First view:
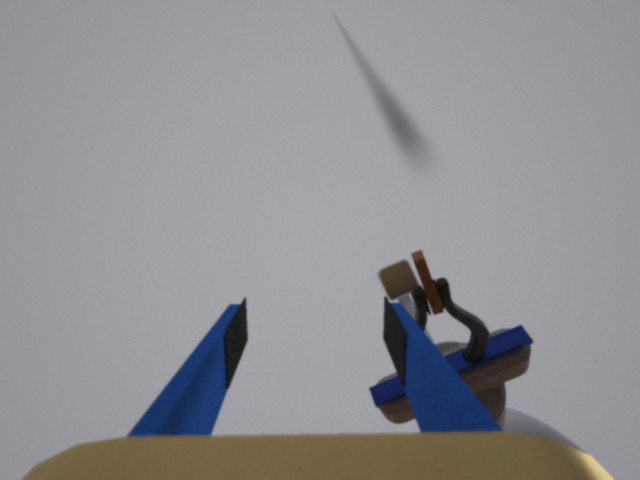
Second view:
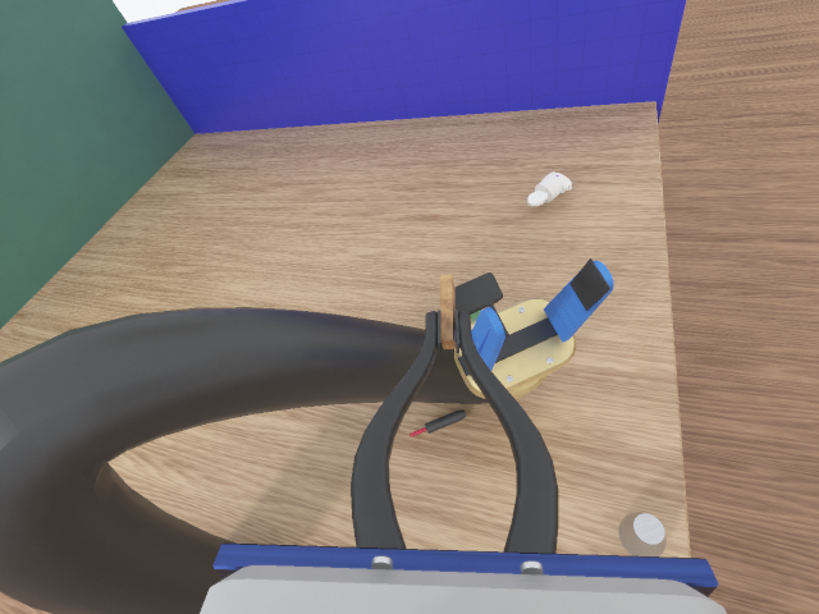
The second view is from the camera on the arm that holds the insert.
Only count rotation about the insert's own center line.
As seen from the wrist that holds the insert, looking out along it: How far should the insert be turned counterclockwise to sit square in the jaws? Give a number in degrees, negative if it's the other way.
-10
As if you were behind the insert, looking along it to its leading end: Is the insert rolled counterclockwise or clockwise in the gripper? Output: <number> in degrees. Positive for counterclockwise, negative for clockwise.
10
